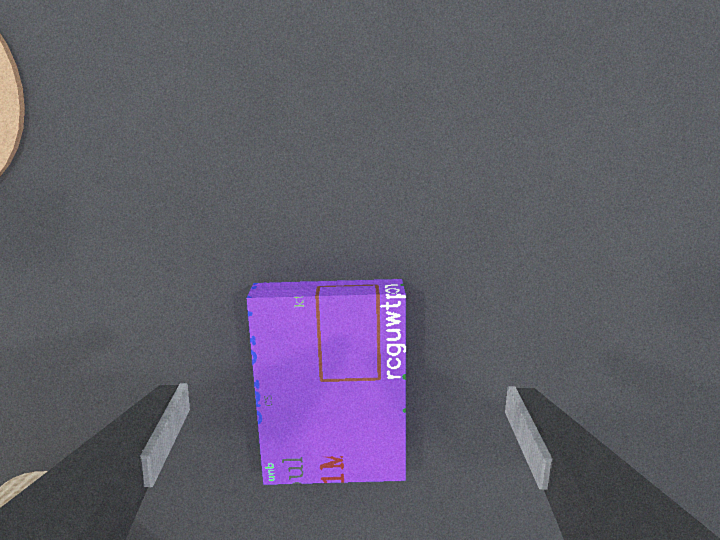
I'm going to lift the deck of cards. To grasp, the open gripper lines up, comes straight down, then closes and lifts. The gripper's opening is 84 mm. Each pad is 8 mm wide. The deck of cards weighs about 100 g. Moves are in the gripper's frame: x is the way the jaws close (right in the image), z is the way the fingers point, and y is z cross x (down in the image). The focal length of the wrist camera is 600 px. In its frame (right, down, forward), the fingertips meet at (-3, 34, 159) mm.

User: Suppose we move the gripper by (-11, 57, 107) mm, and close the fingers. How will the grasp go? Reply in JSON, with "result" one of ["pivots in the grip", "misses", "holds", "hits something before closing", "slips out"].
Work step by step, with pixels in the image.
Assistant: Open fingertips: (233, 386) and (415, 388)
Their height above the table: 13 mm
Way in: clear.
The fingers overlap it by 6 mm from their tips.
Width at the pads: 67 mm
Once gripped, the pads press on it head-on.
Weight: about 100 g
Center of mass: (331, 383), 1 mm horizontally from the middle of where it's gripped
The pads can hold that.
Answer: {"result": "holds"}
